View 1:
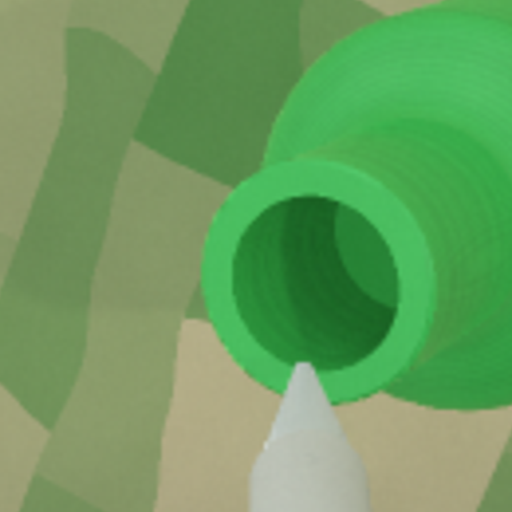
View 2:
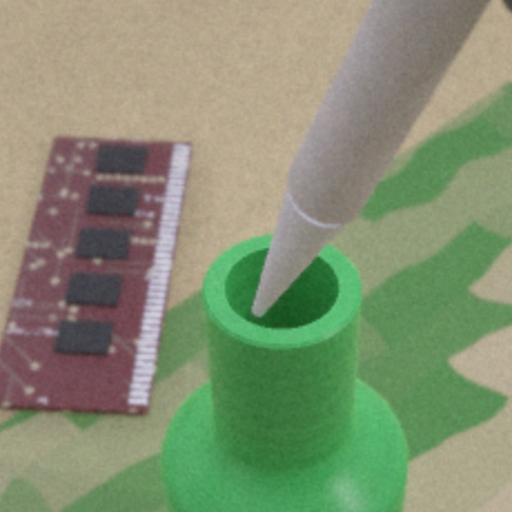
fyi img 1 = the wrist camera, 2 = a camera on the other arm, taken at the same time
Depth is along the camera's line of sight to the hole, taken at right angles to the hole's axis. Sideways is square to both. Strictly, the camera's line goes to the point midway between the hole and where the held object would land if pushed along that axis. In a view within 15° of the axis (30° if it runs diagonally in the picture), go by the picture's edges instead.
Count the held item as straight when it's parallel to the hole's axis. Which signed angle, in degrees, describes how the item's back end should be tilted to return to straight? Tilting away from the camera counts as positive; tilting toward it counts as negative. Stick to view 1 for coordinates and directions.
+16°

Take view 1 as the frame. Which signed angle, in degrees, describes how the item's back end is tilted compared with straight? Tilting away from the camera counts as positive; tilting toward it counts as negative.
-16°

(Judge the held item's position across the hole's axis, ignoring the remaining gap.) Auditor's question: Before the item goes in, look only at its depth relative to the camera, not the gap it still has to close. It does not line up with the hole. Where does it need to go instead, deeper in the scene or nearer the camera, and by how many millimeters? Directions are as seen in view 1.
Nearer the camera, 3.6 mm

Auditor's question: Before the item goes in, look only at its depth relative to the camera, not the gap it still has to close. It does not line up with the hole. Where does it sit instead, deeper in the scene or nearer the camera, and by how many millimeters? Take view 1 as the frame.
Deeper in the scene, 3.6 mm

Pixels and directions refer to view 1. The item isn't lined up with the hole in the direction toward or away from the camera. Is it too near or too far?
Too far

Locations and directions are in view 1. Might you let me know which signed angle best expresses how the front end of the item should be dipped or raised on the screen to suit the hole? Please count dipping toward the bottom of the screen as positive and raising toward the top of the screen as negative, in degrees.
+16°

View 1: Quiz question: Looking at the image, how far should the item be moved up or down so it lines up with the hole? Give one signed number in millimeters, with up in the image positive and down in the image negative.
+5.4 mm

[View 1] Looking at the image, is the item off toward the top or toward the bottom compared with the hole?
It's off toward the bottom of the image.
